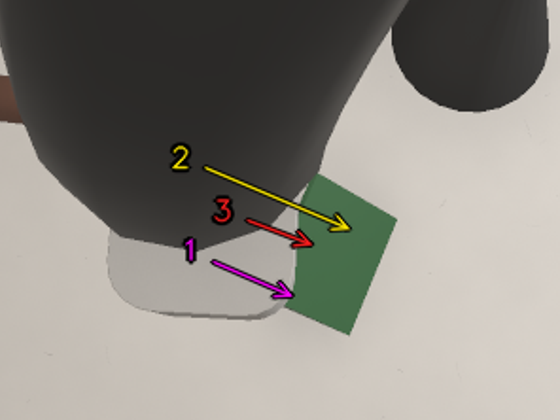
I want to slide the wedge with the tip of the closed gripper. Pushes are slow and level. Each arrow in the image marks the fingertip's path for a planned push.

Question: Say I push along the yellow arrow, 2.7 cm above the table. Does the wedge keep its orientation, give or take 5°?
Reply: No
